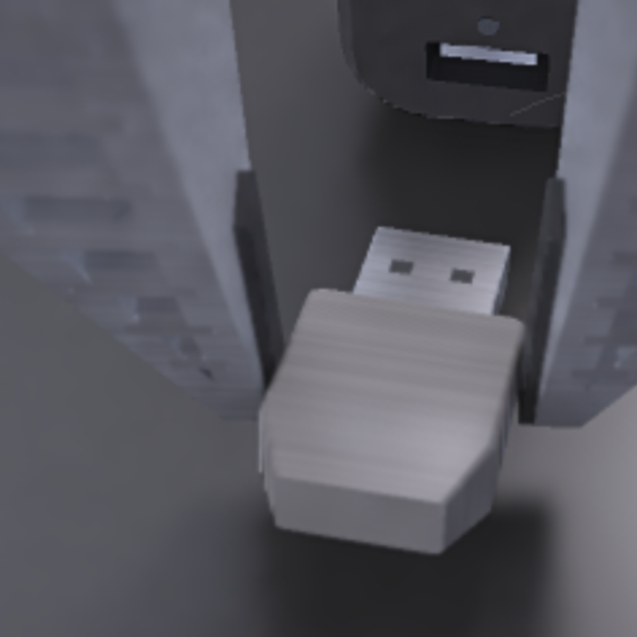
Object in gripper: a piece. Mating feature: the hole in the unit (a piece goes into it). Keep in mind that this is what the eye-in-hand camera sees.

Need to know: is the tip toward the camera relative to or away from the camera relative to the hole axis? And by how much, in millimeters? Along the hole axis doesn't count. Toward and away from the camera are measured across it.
0.0 mm
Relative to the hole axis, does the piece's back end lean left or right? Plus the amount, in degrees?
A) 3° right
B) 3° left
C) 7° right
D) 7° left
B
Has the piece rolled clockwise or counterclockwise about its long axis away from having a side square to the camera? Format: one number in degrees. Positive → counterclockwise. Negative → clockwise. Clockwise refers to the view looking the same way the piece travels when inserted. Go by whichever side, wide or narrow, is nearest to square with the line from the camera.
12
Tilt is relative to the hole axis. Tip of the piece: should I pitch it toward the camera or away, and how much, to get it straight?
Toward, 9°
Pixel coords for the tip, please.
(442, 255)
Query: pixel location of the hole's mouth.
(487, 67)
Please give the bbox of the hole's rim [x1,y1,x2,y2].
[425, 40, 549, 92]
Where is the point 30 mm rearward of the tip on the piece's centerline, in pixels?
(369, 482)
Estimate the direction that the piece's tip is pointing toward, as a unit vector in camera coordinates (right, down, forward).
[0.17, -0.62, 0.77]
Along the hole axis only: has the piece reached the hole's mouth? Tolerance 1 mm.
no
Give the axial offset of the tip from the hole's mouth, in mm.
26.8 mm
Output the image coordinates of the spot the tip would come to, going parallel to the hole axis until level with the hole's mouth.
(487, 67)
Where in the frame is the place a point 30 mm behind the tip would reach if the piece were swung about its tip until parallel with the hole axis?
(378, 527)
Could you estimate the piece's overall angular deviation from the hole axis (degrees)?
10°
